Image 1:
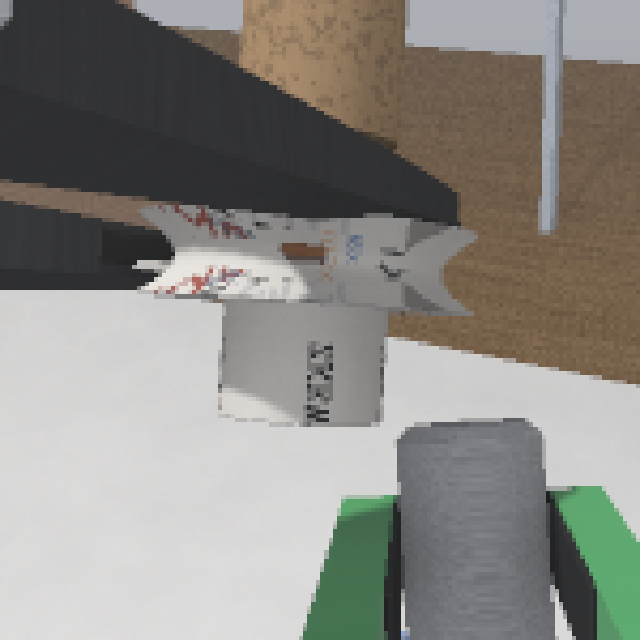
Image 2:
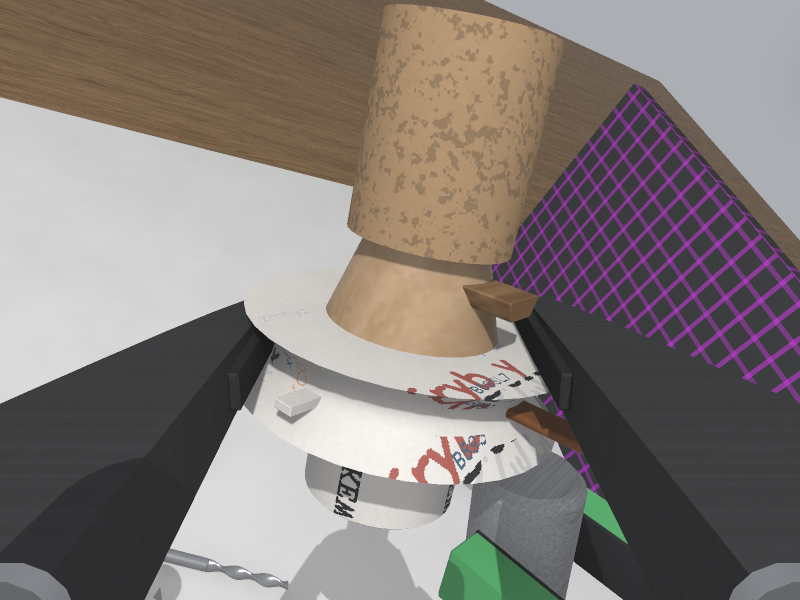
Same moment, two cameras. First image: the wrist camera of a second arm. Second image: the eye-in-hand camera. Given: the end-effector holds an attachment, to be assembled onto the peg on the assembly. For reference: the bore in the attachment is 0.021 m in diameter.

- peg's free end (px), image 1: [467, 423]
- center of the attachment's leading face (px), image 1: [299, 418]
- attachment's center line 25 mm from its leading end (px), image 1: [310, 257]
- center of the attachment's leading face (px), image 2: [378, 481]
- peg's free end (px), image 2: [531, 470]
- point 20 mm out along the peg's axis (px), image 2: [548, 374]
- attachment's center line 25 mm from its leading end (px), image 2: [406, 348]
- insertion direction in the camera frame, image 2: [-0.07, 0.93, 0.36]
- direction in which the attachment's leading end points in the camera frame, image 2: [-0.19, 0.94, 0.30]
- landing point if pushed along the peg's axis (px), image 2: [378, 490]
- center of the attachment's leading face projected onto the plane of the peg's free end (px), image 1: [300, 429]
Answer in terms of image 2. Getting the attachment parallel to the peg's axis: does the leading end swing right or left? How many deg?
6 deg right
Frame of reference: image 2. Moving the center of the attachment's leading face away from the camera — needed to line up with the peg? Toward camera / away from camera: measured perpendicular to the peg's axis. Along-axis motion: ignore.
yes
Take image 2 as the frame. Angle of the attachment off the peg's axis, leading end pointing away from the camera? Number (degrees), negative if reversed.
-4
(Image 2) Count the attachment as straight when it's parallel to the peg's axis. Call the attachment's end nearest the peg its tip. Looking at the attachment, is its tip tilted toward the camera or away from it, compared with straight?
toward
